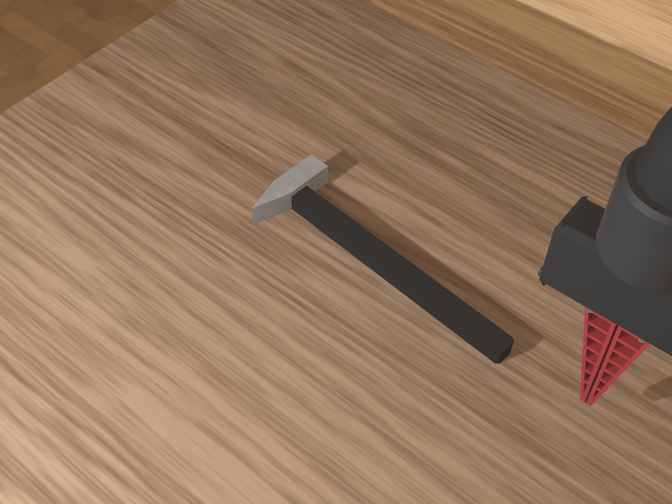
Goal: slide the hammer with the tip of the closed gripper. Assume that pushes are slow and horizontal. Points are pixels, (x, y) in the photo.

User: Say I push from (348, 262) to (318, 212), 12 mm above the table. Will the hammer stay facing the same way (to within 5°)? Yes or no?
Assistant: No
